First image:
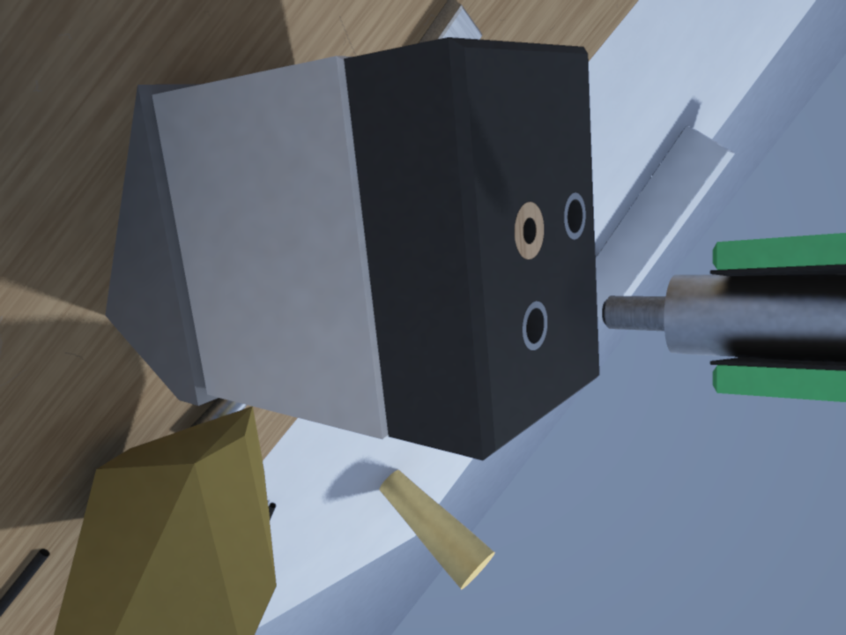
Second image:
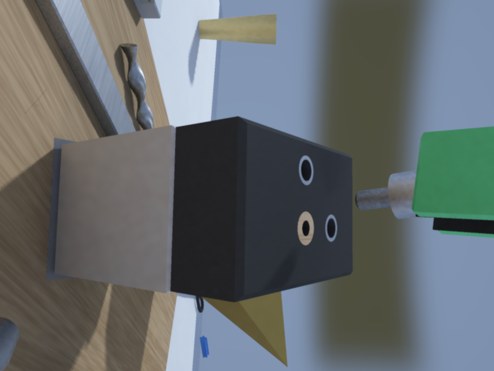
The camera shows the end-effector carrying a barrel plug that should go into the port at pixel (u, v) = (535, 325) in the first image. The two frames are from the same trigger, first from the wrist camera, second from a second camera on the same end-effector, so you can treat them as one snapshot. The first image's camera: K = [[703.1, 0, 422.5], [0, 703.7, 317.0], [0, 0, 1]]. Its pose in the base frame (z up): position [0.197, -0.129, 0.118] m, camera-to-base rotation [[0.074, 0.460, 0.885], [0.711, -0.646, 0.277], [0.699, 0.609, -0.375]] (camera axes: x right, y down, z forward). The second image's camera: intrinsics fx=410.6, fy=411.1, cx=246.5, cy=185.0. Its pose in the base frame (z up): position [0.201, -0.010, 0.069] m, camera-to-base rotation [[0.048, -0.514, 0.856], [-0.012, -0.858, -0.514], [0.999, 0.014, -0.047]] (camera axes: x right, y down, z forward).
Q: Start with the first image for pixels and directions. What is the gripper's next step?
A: Tilt the barrel plug's rear end 3° down in the image and 5° closer to the camera, pivoting on its tip. Move the barrel plug 3 mm down in the image and 7 mm closer to the camera. Then slide it straight in.
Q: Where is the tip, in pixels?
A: (605, 312)
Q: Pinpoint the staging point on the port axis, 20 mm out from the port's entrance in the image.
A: (654, 338)
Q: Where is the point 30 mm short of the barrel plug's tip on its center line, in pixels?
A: (812, 318)
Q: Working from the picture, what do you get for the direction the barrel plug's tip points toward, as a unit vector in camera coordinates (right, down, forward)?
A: [-0.84, -0.03, 0.55]
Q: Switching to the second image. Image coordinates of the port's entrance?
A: (331, 228)
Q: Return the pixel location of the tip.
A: (357, 201)
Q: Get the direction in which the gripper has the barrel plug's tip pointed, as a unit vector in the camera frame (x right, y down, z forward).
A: [-0.78, 0.14, 0.60]
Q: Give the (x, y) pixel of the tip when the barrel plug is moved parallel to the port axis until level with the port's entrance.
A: (329, 201)
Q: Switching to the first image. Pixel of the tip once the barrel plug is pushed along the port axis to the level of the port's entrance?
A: (557, 308)
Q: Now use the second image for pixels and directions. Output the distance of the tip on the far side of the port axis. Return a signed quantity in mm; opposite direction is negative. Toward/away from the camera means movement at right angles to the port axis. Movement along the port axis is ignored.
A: -1
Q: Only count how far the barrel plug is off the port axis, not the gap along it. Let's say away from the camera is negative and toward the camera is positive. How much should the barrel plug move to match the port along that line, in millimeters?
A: -1 mm
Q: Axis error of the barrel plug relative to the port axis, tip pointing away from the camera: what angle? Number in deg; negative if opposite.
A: 1
